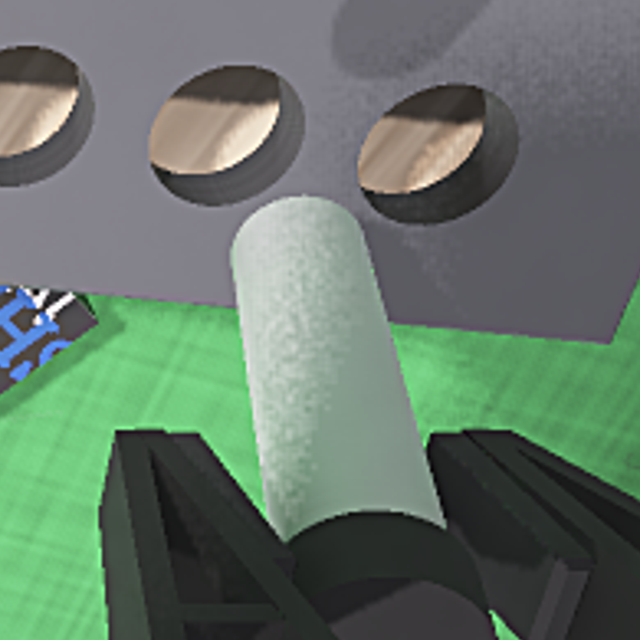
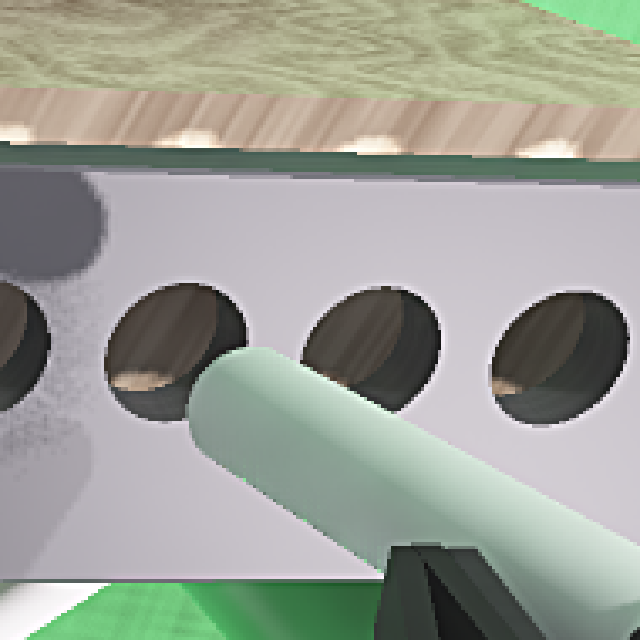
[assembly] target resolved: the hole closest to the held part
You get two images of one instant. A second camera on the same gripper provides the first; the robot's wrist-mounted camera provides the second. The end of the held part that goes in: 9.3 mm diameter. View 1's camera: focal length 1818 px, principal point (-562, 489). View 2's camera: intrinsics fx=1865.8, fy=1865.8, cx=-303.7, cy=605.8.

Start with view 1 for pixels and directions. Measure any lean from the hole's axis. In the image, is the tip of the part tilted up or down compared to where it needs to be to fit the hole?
up

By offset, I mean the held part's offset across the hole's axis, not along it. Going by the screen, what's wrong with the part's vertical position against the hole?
It's low

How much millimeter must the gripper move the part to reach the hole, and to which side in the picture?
1.5 mm to the left

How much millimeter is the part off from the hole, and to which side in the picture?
1.5 mm to the right

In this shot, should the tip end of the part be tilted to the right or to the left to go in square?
It should be tilted to the left.
